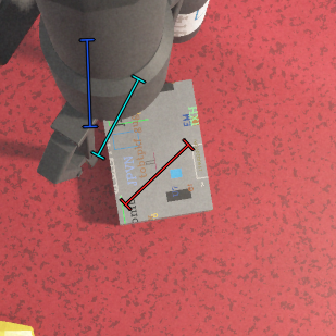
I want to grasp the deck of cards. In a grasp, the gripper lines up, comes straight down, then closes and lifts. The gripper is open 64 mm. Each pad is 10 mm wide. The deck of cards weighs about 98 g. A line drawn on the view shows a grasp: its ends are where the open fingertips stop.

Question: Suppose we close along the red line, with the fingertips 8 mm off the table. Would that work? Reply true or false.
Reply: false
